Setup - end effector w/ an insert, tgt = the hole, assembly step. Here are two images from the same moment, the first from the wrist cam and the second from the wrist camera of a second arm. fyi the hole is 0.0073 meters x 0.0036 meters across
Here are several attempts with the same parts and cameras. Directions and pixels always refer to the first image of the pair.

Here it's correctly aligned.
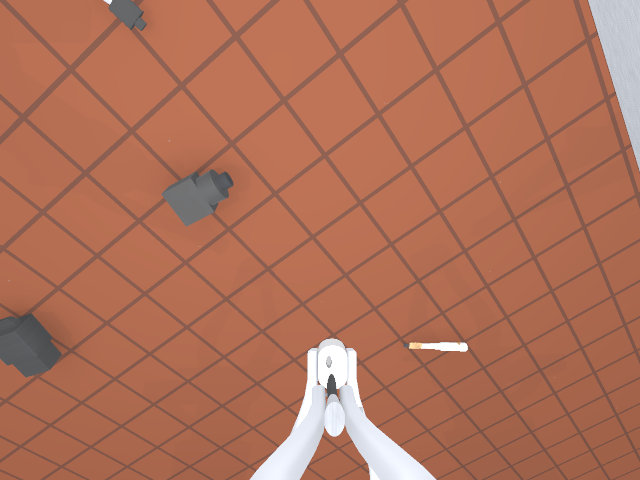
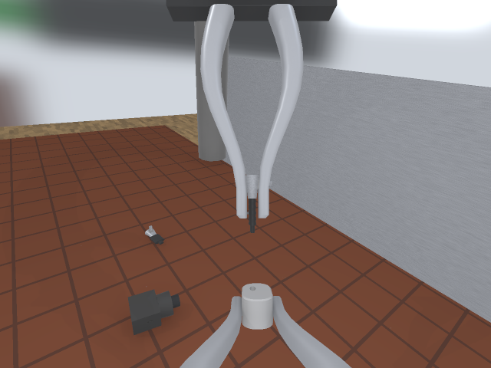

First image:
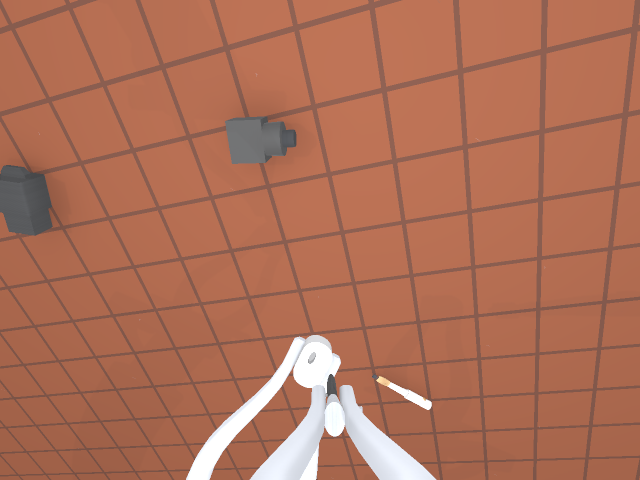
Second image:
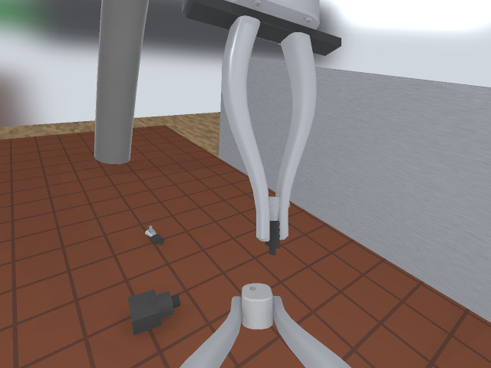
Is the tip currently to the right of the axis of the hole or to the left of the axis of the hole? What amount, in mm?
10 mm right
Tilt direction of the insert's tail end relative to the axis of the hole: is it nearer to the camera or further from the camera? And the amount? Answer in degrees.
0°
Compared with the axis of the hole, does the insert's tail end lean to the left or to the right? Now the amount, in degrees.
0°
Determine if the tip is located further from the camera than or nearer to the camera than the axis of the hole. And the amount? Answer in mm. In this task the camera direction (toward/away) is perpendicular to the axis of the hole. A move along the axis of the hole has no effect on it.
7 mm further
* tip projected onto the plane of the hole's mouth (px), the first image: (329, 369)
